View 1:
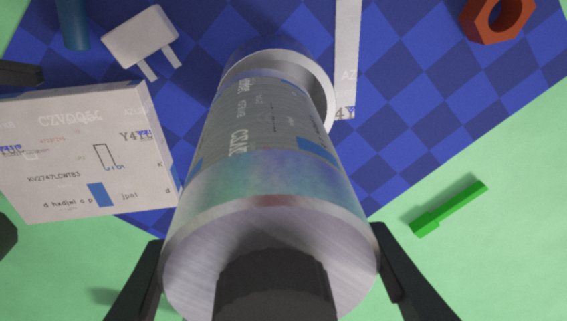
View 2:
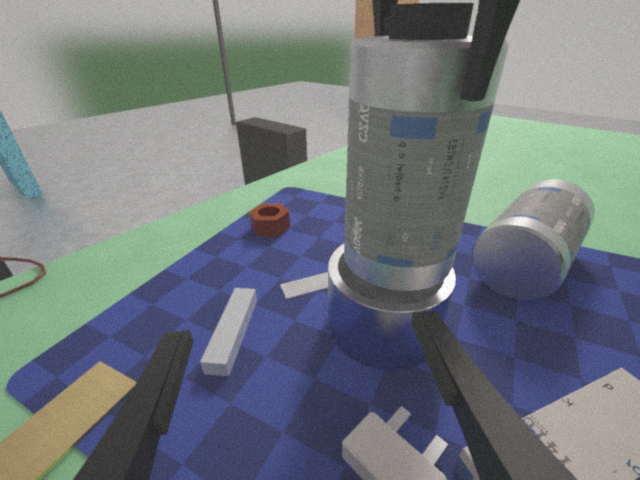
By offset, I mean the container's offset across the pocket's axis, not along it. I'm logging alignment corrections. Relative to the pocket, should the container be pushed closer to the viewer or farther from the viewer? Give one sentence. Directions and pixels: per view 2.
It should be pushed farther from the viewer.
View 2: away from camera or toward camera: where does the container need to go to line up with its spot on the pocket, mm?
away from camera, 9.3 mm
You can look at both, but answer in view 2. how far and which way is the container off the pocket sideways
3.2 mm right
